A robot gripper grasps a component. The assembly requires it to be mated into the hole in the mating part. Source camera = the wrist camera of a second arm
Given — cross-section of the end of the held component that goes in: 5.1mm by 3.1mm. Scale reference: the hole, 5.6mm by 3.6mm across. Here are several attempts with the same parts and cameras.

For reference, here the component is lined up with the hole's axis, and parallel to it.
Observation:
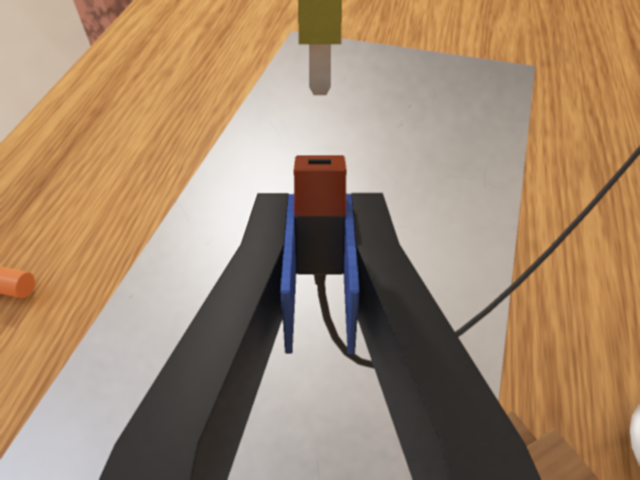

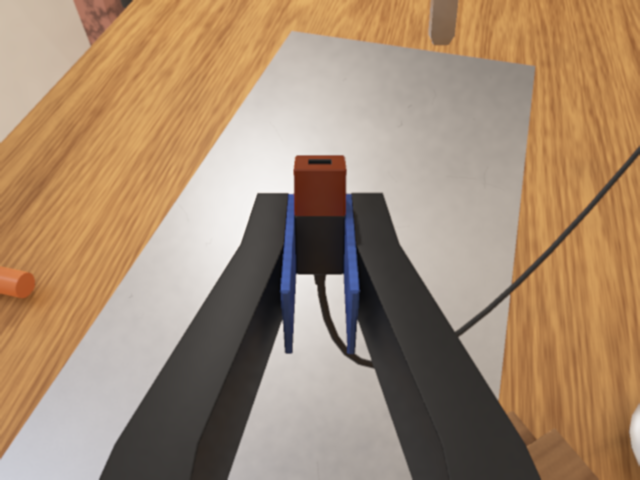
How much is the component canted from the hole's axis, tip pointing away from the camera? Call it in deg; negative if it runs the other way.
+5
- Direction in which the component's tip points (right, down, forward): [0.03, 0.84, 0.54]
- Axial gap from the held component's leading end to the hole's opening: 29.7 mm

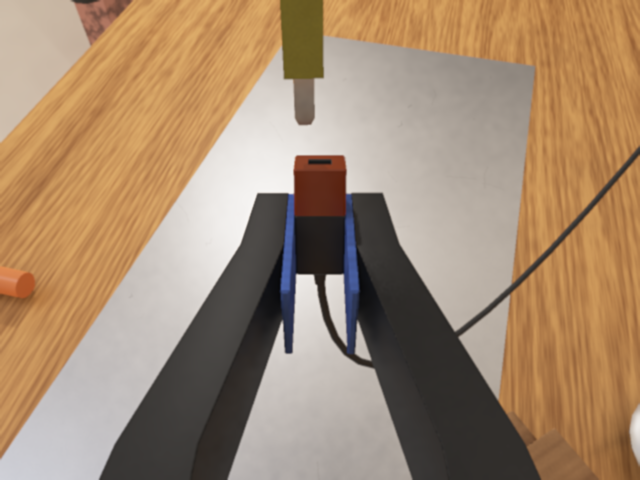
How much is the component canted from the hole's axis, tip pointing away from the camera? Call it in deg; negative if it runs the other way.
0
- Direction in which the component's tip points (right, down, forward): [0.01, 0.88, 0.47]
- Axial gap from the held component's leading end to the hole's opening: 8.7 mm

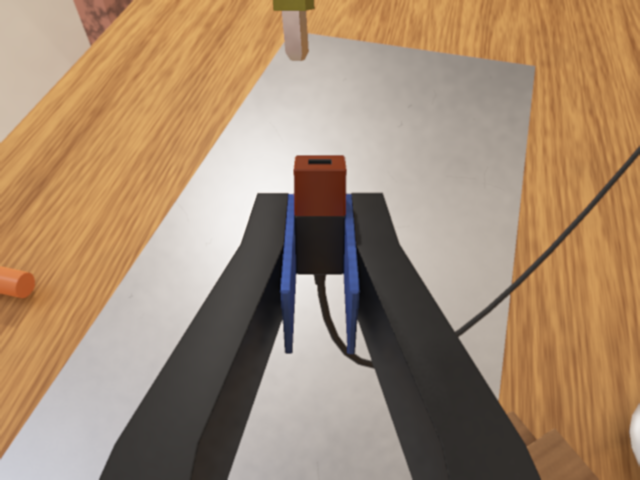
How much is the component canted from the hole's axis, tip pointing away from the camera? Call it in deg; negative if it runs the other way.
0
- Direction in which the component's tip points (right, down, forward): [0.06, 0.88, 0.47]
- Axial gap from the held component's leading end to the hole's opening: 23.5 mm

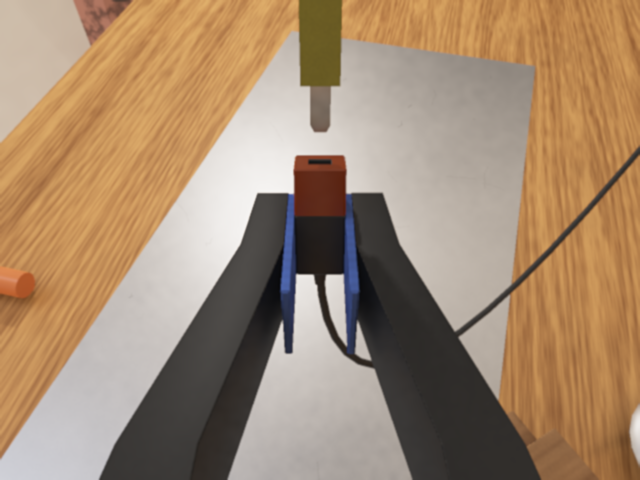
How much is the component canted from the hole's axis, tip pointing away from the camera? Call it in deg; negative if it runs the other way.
0
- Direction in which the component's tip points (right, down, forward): [0.00, 0.88, 0.47]
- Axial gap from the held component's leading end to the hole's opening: 7.3 mm

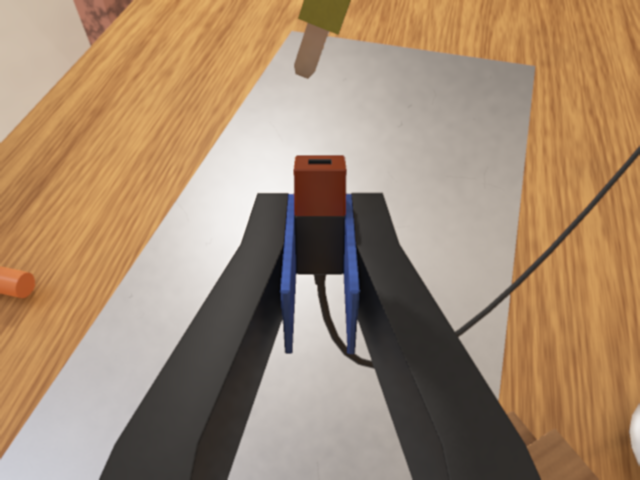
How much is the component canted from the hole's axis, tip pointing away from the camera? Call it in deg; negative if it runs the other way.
+1
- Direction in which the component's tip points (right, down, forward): [-0.34, 0.83, 0.45]
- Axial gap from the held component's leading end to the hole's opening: 21.6 mm
